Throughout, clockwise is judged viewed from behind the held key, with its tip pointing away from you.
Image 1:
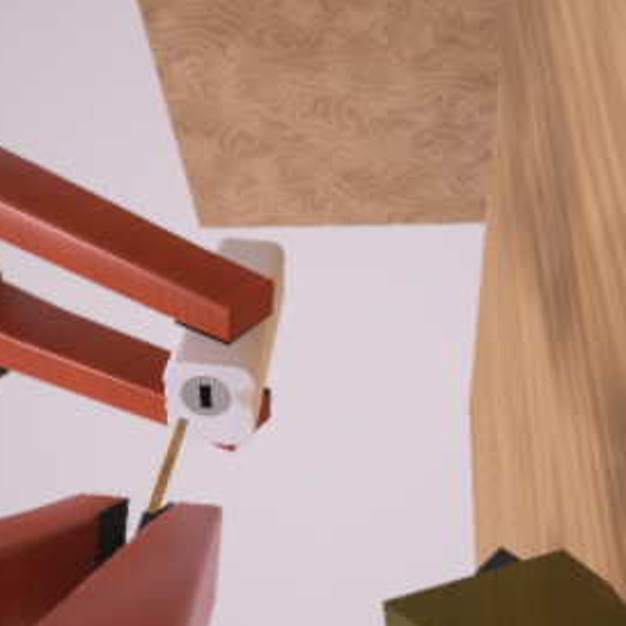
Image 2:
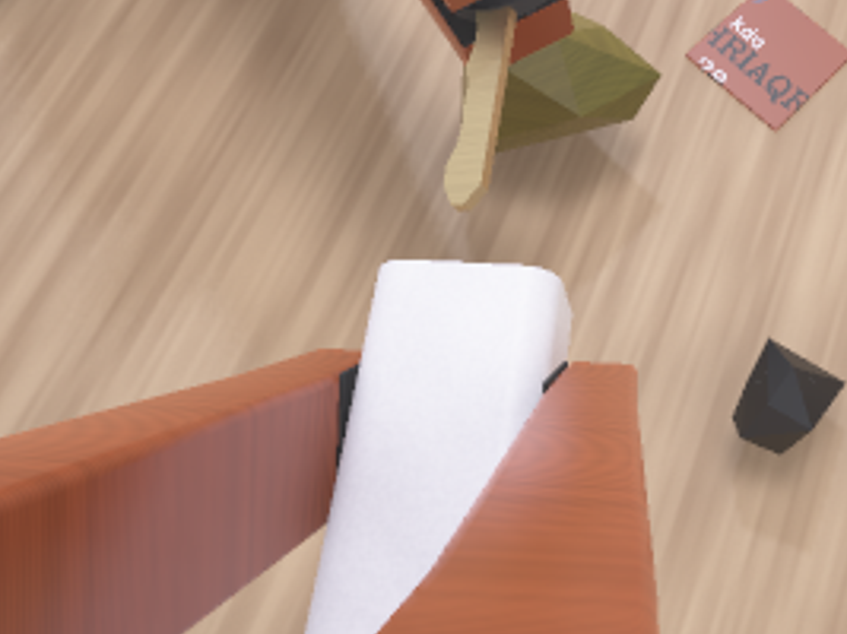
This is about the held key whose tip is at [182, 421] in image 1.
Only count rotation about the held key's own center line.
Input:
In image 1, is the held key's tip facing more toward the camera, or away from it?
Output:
away
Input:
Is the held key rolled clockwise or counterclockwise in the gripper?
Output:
clockwise
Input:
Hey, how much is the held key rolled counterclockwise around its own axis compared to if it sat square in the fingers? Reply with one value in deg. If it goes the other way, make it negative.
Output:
-18
